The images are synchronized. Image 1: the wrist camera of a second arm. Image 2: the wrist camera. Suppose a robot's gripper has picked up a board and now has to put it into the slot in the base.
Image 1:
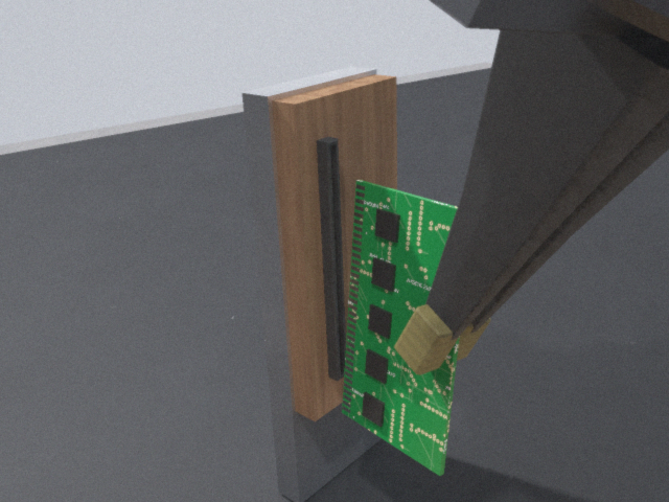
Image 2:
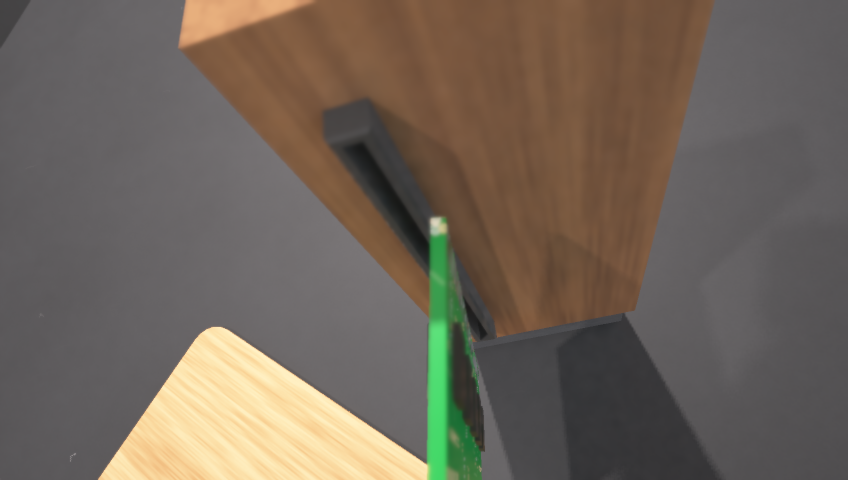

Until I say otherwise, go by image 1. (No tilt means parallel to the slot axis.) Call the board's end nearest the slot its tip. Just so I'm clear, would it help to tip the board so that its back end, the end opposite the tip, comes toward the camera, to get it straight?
No
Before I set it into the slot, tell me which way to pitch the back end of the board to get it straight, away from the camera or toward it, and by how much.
Away from the camera by 7°
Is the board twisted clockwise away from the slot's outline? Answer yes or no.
Yes
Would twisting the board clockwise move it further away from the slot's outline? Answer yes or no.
Yes
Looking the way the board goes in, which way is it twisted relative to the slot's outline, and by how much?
Clockwise, 8°
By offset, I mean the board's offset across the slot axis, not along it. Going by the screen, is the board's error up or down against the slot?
The error is down on the screen.
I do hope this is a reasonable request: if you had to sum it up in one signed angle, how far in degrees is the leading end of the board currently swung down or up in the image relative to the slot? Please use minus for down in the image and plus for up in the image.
+3°
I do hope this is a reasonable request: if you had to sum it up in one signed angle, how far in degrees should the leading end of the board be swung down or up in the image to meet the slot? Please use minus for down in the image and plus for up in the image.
-3°
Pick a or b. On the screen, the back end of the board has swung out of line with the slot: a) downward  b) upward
a
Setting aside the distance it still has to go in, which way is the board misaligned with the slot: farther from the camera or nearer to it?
Farther
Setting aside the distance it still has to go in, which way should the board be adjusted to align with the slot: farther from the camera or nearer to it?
Nearer
